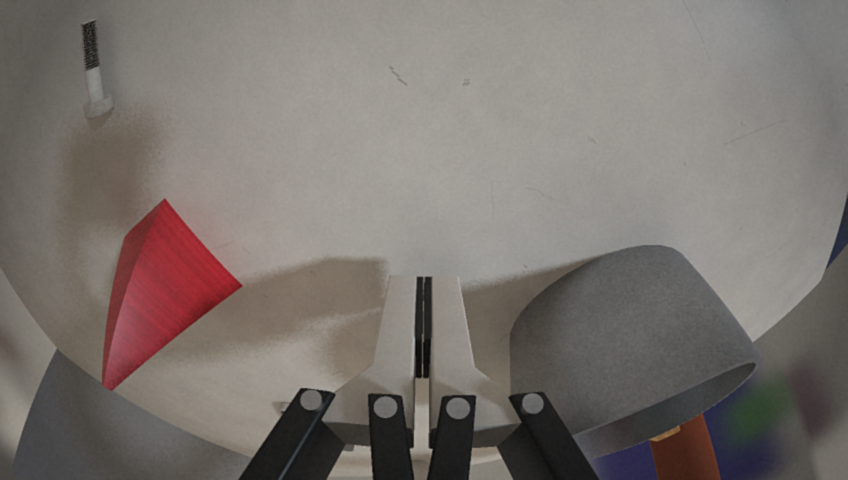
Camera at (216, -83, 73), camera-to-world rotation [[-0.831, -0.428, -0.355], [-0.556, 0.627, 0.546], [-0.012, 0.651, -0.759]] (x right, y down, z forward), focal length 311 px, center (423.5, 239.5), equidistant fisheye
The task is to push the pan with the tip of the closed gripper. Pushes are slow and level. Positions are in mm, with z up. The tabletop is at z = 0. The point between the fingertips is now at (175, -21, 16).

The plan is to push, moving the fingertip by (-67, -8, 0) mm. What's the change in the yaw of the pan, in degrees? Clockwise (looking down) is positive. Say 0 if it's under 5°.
0

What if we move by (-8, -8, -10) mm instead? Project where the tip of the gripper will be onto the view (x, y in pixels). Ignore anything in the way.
(458, 274)

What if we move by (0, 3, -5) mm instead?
(417, 296)
